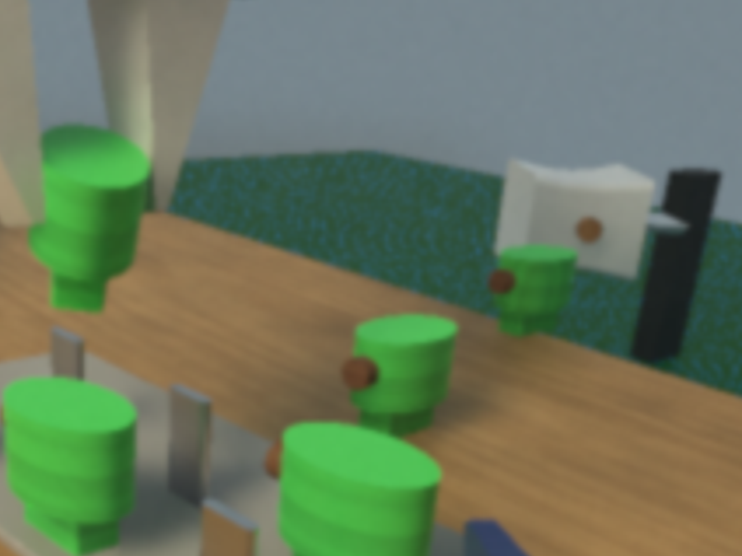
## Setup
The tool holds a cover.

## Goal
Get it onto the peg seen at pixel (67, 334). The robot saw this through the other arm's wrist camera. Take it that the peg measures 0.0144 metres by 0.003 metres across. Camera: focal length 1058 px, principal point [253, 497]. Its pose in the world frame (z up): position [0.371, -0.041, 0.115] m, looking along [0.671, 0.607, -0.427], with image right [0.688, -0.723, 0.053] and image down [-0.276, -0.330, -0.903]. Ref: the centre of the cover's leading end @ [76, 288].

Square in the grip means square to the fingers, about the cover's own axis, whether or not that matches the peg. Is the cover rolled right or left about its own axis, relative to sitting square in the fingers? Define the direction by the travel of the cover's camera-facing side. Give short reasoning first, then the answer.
Across its bottom, its midline runs from [50, 285] to [101, 291]
Square in the fingers, that would run from [54, 291] to [97, 285]
So it's rolled about 30° left
=> Left

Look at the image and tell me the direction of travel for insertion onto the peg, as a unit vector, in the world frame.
[0.00, 0.00, -1.00]

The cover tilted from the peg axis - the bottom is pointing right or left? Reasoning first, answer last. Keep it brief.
Bottom at [76, 288]
30 mm back along its center line: [92, 160]
If it were straight, that would be at [73, 151]
The difference has a component of 18.8 px right
At about 4.74 px/mm, that's 18.8 / 4.74 = 4.0 mm
Its top leans asin(4.0 / 30) = 8° that way, so its bottom points left
=> Left

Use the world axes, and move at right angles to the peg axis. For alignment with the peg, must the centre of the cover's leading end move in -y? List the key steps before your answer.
Move right ≈ -2.4 mm, along [0.80, -0.61, 0.00]
Move away from the camera ≈ 38.6 mm, along [0.61, 0.80, 0.00]
y: -2.4 × -0.61 + 38.6 × 0.8 = 32.3 mm
=> No

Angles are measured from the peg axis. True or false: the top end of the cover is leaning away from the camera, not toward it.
False

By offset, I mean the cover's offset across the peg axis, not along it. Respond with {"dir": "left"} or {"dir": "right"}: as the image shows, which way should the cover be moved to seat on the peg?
{"dir": "left"}

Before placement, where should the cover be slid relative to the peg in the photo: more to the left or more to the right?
It should be slid more to the left.

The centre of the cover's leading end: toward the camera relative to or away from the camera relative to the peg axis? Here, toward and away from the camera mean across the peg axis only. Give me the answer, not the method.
Toward

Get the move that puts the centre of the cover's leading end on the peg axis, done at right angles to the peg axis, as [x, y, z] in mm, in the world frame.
[21.5, 32.2, 0.0]

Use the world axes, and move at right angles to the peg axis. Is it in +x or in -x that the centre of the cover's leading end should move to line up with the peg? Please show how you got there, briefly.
Move right ≈ -2.4 mm, along [0.80, -0.61, 0.00]
Move away from the camera ≈ 38.6 mm, along [0.61, 0.80, 0.00]
x: -2.4 × 0.8 + 38.6 × 0.61 = 21.6 mm
=> +x

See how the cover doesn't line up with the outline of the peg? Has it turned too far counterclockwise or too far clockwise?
clockwise

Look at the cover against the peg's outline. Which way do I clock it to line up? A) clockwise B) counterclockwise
B

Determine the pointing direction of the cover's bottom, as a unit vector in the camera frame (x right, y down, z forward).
[-0.21, 0.79, 0.57]

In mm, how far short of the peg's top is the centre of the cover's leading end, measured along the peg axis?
22.5 mm

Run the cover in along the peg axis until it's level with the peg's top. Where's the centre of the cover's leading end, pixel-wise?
[77, 381]
